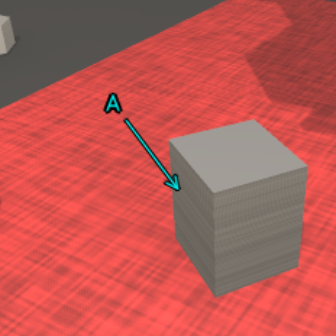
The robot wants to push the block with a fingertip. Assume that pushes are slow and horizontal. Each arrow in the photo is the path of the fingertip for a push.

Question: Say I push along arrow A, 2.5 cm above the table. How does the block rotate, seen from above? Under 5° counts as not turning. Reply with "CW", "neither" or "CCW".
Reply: CCW

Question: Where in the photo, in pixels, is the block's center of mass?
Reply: (235, 205)

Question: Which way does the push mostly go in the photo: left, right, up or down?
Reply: down

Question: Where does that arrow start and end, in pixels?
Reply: From (126, 120) to (177, 188)
